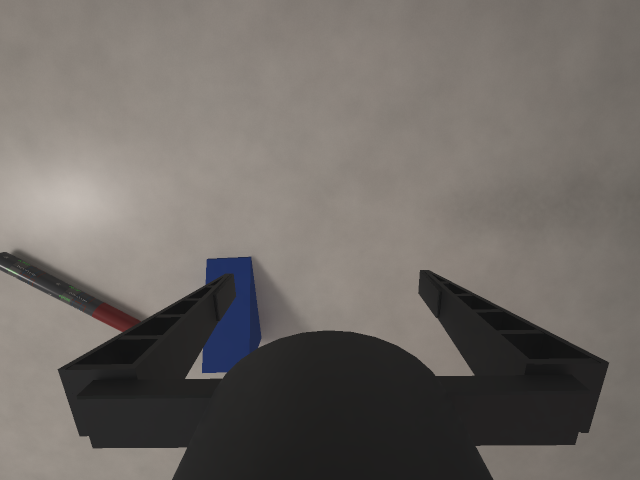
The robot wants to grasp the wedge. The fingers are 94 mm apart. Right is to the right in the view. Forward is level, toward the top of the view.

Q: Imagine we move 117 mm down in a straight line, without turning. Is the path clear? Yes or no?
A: Yes
